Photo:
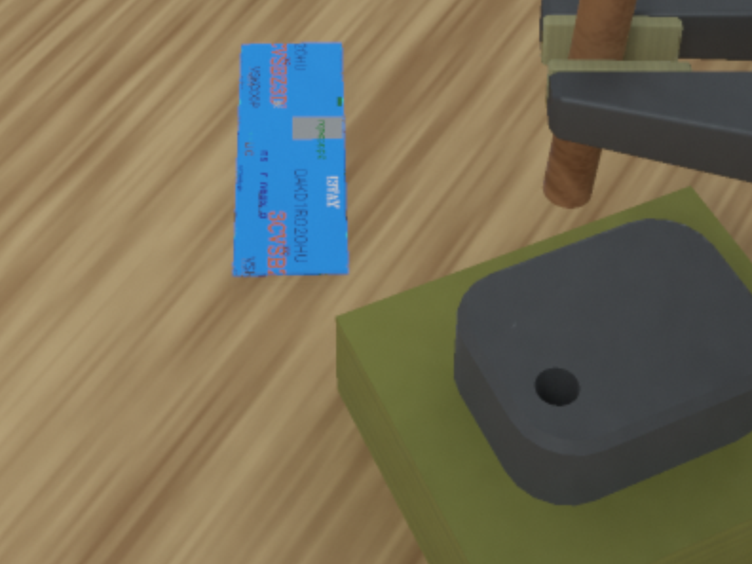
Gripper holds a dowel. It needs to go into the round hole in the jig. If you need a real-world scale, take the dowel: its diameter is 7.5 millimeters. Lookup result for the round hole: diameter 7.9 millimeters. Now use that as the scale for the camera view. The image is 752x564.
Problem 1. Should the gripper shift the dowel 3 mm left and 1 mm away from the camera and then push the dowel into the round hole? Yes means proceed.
No. That move goes the wrong way. Tilt the dowel's upper end 3° left, pivoting on its bottom. Shift the dowel 3 mm right and 1 mm away from the camera. Then slide it straight in.
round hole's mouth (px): (557, 386)
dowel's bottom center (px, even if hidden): (566, 193)
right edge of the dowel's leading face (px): (584, 197)
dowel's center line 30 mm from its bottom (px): (597, 50)
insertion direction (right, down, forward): [0.02, 0.73, 0.69]
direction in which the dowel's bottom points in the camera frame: [-0.04, 0.74, 0.67]
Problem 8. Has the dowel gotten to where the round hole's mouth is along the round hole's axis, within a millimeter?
no
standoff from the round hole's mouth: 53 mm
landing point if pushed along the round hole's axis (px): (540, 390)
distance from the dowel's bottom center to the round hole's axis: 3 mm
